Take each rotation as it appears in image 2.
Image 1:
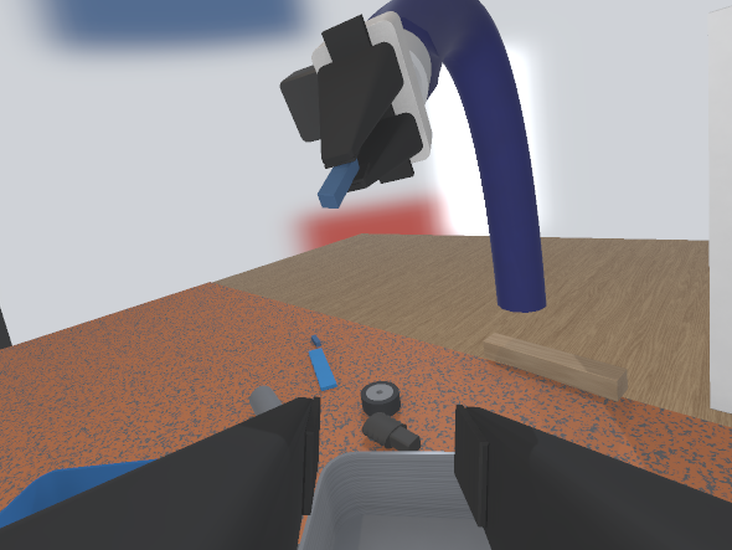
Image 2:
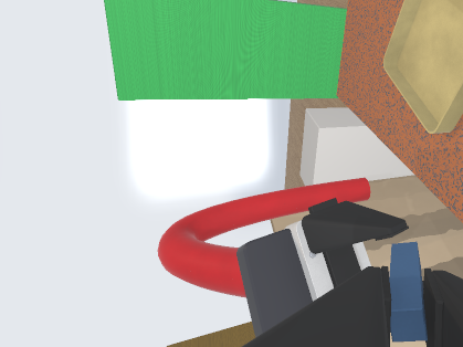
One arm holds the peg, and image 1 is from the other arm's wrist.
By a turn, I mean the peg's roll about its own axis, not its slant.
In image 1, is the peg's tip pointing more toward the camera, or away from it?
toward
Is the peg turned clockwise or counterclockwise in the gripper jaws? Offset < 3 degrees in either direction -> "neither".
counterclockwise
